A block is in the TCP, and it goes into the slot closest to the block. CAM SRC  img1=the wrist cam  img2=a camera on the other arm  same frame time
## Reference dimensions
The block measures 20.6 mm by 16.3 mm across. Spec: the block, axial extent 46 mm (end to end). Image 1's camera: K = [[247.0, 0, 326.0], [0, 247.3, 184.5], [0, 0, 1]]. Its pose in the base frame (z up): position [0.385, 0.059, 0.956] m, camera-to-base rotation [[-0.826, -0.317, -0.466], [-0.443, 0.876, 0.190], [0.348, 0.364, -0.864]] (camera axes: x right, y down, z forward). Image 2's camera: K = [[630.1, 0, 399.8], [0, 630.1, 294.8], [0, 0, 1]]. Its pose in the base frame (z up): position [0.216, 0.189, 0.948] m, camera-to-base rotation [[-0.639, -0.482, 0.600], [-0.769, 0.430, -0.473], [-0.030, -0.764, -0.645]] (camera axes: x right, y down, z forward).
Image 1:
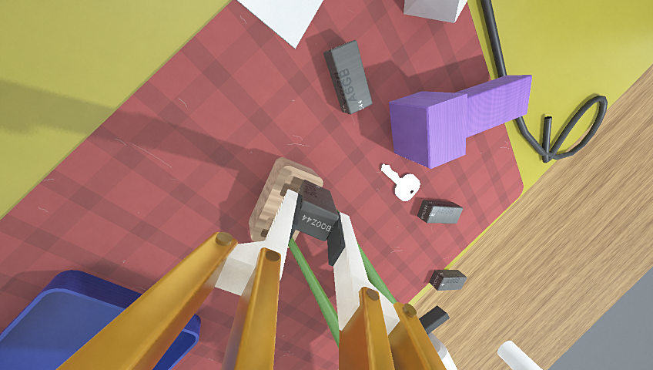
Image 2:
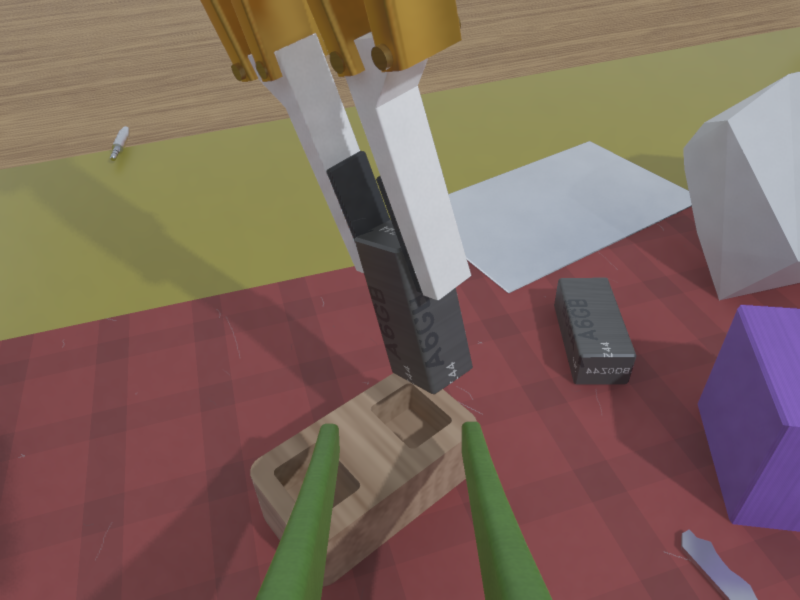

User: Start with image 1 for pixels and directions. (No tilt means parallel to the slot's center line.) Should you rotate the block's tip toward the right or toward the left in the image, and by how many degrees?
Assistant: Toward the left, 16°
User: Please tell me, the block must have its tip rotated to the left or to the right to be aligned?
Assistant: To the left.
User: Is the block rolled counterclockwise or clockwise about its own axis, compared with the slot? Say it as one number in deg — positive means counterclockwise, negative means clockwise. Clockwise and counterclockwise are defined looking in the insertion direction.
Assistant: 0
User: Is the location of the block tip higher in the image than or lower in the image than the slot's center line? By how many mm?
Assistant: 3 mm higher
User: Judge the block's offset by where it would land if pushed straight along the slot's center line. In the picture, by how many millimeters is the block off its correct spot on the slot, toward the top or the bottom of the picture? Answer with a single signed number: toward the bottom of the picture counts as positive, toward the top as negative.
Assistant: -3 mm
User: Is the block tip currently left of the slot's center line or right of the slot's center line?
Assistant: right
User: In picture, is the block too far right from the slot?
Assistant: Yes
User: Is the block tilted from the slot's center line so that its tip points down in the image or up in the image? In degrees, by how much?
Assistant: 8 degrees down
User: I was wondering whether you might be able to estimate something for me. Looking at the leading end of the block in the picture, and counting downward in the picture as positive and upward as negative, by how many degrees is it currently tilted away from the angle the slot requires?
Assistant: +8°
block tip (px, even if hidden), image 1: (312,195)
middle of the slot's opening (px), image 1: (296,189)
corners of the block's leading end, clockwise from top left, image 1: (304,180), (329,191), (320,209), (295,198)
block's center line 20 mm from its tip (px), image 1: (313,205)
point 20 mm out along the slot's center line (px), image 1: (304,200)
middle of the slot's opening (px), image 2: (410,414)
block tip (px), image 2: (432,371)
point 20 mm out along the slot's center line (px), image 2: (409,371)
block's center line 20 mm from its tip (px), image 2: (417,314)
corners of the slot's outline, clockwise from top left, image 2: (368,408), (409,381), (454,420), (412,450)
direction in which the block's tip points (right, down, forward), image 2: [0.23, 0.87, 0.44]
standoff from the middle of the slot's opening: 20 mm
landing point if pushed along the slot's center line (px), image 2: (432,413)
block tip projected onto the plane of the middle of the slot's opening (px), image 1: (304,184)
